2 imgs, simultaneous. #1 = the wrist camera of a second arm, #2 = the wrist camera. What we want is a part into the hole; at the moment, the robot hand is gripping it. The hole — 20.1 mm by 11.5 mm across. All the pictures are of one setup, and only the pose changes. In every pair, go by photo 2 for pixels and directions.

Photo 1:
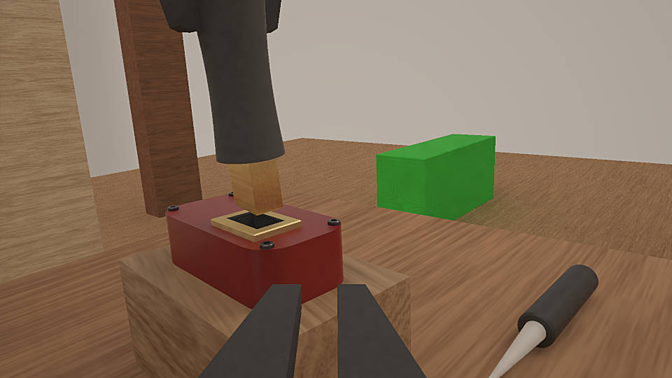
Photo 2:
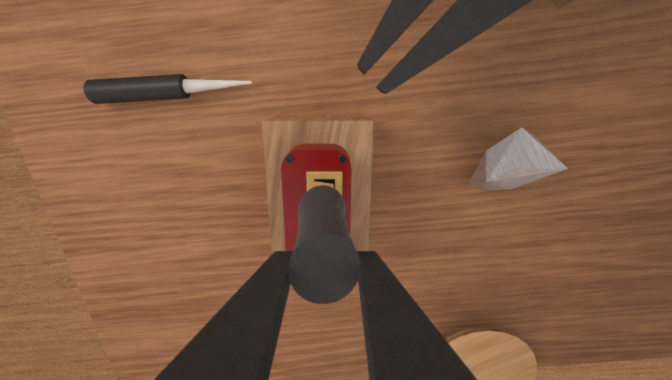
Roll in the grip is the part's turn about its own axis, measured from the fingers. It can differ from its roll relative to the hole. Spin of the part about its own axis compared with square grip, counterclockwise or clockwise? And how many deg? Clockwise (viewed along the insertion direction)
clockwise, 9 degrees
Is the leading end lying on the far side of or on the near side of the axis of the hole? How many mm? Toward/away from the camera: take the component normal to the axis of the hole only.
near side, 0.2 mm
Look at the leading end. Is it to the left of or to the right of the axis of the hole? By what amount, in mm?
left, 1.8 mm
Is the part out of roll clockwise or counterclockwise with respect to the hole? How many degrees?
clockwise, 9 degrees
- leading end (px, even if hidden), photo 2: (321, 198)
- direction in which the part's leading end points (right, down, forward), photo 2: [-0.06, -0.31, 0.95]

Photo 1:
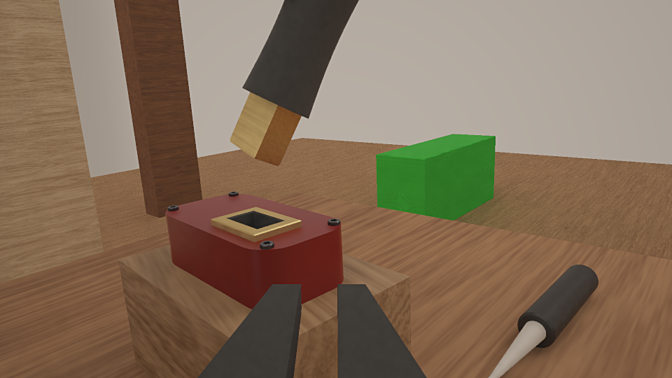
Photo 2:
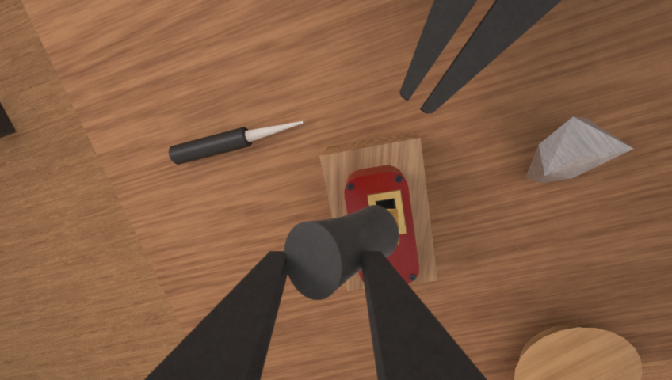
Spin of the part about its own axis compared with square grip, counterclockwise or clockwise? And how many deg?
counterclockwise, 4 degrees
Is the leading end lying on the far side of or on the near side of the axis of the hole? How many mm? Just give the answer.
near side, 3.0 mm
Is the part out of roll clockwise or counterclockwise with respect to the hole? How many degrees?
clockwise, 3 degrees
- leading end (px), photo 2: (389, 225)
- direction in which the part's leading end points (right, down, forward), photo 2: [0.52, -0.06, 0.85]

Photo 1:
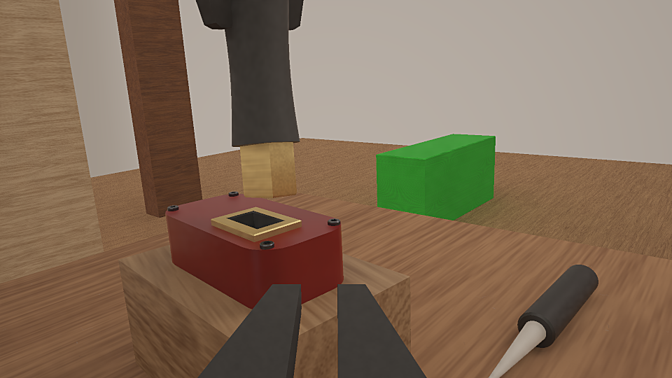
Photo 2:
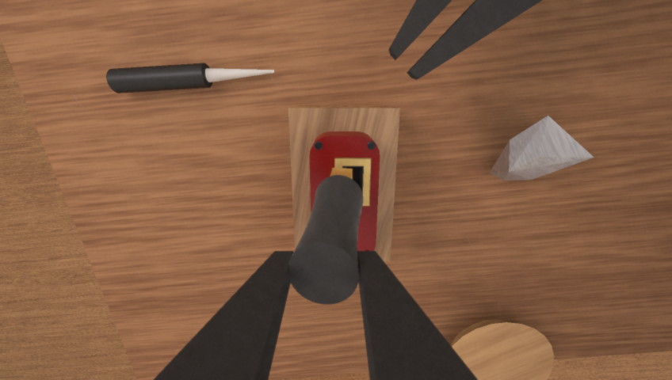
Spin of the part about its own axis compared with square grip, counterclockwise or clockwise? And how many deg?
0 degrees
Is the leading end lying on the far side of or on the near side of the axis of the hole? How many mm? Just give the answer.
near side, 3.0 mm
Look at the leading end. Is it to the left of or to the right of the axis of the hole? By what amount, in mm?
left, 5.9 mm
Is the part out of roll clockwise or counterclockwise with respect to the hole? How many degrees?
0 degrees
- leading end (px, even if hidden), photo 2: (342, 183)
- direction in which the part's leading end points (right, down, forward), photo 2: [0.11, -0.44, 0.89]

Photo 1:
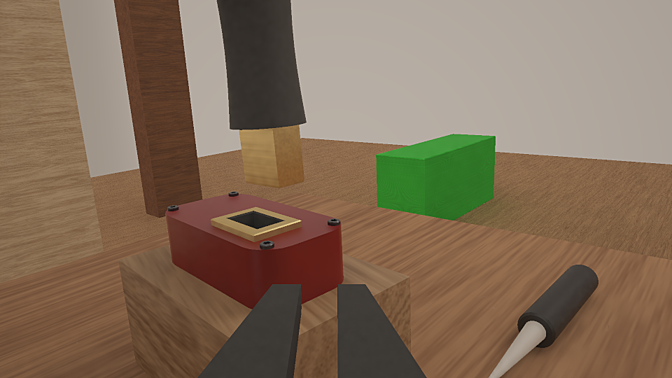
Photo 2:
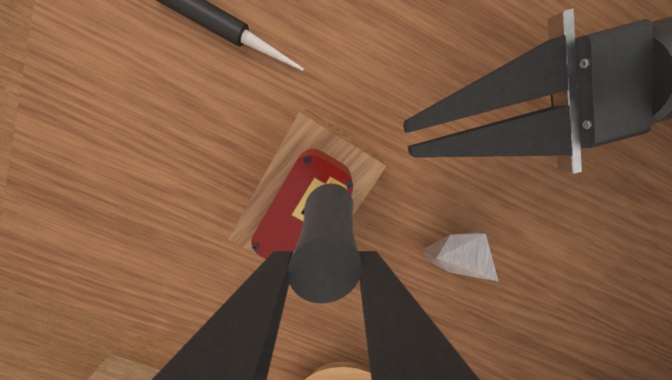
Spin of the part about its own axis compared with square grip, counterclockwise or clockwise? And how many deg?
clockwise, 31 degrees
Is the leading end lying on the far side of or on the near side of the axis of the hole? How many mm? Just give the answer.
near side, 14.0 mm
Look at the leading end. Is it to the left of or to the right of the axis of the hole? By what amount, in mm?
right, 7.1 mm
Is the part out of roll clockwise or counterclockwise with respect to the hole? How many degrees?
counterclockwise, 1 degree
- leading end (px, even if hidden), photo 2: (329, 194)
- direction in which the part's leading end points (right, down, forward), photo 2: [0.01, -0.34, 0.94]

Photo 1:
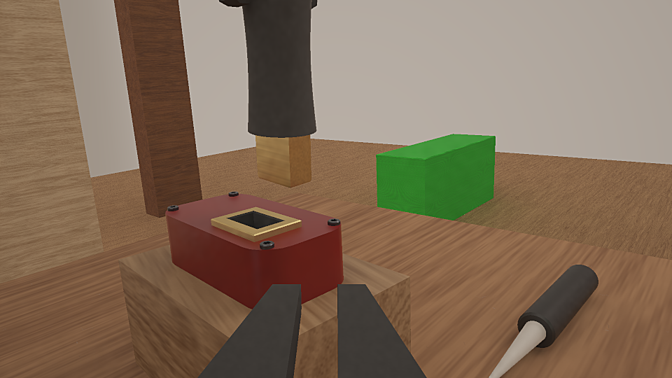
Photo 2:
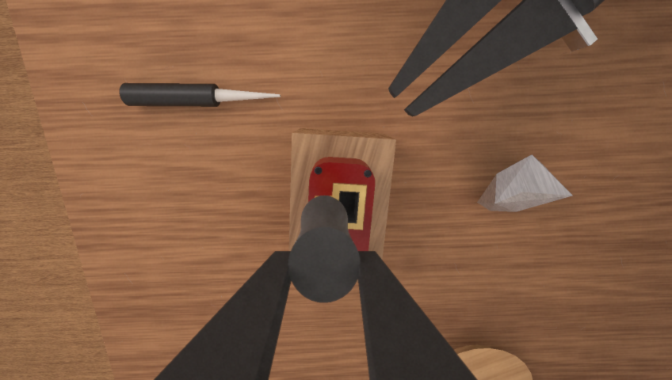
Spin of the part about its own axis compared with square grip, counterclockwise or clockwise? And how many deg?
0 degrees
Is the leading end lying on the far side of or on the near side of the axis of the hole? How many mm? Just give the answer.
near side, 1.7 mm
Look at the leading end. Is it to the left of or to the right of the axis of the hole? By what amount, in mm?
left, 14.7 mm
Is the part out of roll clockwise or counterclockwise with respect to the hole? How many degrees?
counterclockwise, 3 degrees
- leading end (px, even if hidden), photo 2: (324, 211)
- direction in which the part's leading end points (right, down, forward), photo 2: [-0.04, -0.17, 0.98]

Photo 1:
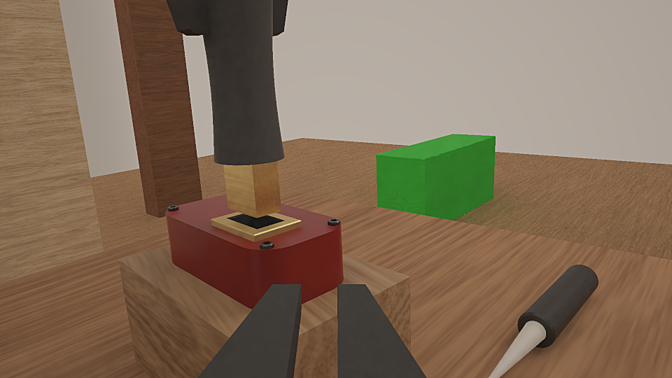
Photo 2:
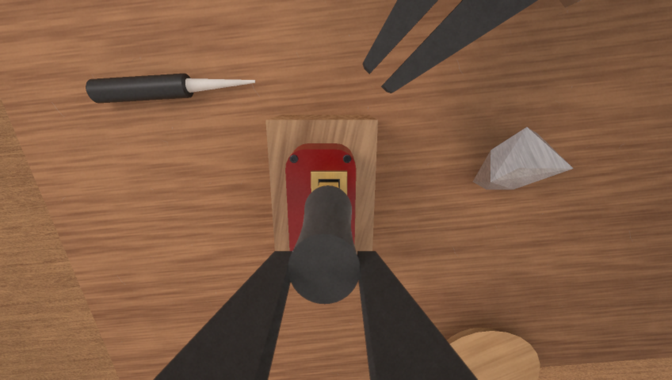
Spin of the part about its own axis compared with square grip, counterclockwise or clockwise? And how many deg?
0 degrees
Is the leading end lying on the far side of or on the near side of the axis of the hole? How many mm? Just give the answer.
0.0 mm
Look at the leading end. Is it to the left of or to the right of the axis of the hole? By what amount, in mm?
0.0 mm
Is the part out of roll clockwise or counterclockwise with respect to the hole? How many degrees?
0 degrees
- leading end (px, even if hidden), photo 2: (329, 198)
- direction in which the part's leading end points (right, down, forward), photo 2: [0.00, -0.30, 0.95]
